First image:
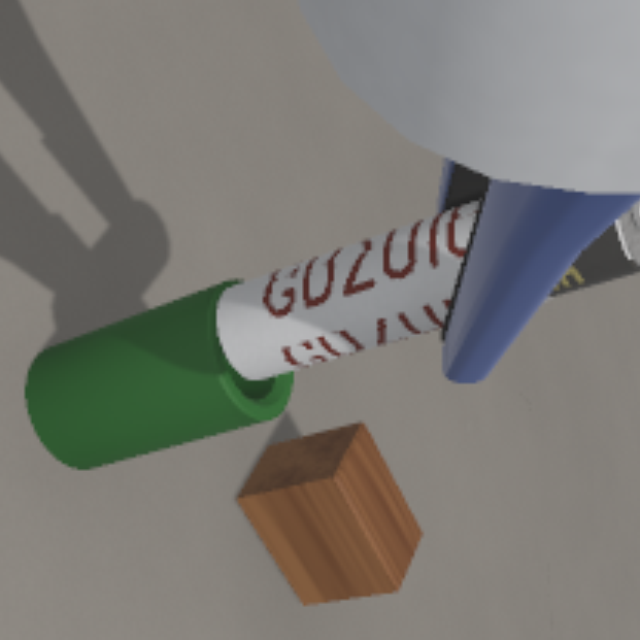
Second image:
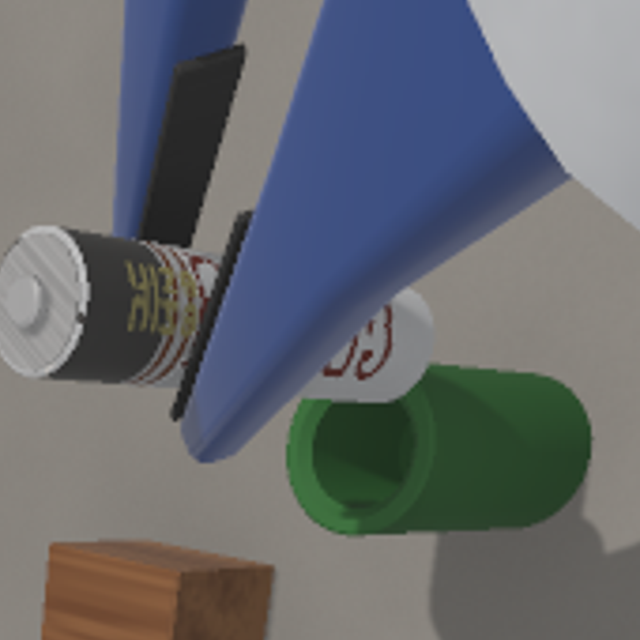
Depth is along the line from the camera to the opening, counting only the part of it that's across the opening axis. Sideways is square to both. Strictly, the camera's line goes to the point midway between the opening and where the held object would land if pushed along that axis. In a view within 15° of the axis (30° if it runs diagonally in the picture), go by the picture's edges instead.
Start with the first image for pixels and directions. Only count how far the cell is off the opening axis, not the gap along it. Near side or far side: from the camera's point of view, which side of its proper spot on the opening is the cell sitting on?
Near side

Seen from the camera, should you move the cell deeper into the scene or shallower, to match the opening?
Deeper
